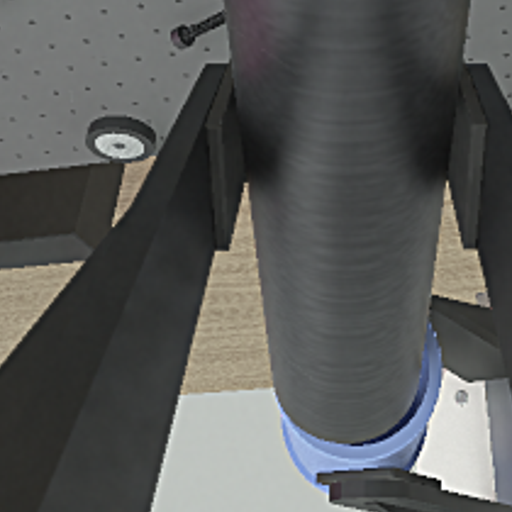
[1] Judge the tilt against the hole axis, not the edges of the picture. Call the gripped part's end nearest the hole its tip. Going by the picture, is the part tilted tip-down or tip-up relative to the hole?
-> tip-down
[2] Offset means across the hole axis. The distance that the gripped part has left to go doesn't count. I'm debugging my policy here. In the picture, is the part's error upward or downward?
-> Downward
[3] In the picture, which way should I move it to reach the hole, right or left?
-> right
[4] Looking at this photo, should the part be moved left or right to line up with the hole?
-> It should be moved right.
